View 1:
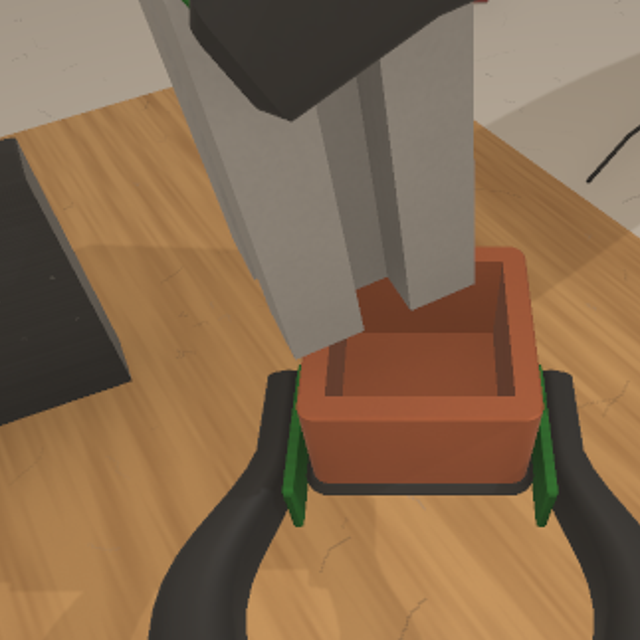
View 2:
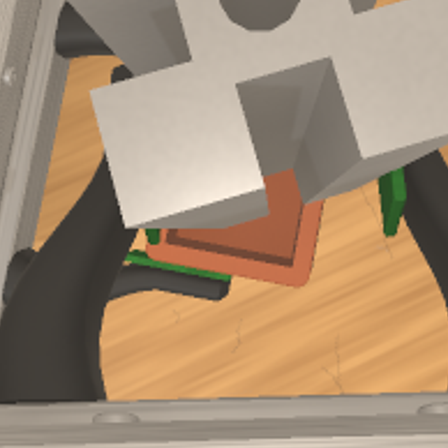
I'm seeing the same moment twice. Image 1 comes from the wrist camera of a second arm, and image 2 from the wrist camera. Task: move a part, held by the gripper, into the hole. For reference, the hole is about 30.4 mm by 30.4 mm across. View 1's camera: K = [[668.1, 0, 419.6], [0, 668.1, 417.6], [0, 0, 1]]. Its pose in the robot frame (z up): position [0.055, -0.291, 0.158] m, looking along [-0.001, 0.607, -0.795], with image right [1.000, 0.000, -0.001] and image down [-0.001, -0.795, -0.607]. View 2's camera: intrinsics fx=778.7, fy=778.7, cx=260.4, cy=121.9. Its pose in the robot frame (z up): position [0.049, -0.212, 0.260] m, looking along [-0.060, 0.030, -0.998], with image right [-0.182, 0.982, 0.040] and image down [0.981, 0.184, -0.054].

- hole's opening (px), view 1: (420, 324)
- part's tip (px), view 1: (348, 260)
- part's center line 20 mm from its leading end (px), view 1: (324, 151)
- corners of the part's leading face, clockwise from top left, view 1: (233, 239), (392, 178), (474, 283), (295, 360)
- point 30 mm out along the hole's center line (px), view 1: (420, 174)
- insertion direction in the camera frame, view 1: [0.00, 0.55, 0.83]
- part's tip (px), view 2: (267, 144)
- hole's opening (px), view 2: (240, 191)
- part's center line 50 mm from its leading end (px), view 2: (265, 110)
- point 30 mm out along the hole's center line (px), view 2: (232, 195)
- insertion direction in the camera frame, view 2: [0.03, 0.07, 1.00]
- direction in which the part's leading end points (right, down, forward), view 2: [0.01, 0.14, 0.99]
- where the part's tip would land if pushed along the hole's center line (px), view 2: (268, 146)
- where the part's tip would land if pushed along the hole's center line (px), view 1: (353, 304)
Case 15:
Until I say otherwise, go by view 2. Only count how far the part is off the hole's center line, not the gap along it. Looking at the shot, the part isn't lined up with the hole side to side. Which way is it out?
Right
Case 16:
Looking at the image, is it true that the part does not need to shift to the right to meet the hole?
Yes
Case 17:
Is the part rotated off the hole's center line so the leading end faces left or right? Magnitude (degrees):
left, 1°
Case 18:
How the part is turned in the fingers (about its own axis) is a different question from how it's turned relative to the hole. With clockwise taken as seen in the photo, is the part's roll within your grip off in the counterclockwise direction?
Yes
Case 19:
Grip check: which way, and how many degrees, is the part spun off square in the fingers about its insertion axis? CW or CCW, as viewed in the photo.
CCW 14°
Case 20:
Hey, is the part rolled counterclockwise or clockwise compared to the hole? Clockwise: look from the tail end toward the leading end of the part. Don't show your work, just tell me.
counterclockwise
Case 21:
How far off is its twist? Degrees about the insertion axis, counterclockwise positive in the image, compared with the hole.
+27
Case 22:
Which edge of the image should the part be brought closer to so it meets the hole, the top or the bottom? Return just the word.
bottom
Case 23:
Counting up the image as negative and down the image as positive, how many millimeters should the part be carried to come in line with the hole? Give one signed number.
+10.6 mm
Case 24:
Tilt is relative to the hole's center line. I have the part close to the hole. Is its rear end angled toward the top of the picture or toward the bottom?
Top
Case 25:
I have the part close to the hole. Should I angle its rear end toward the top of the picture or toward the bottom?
Bottom
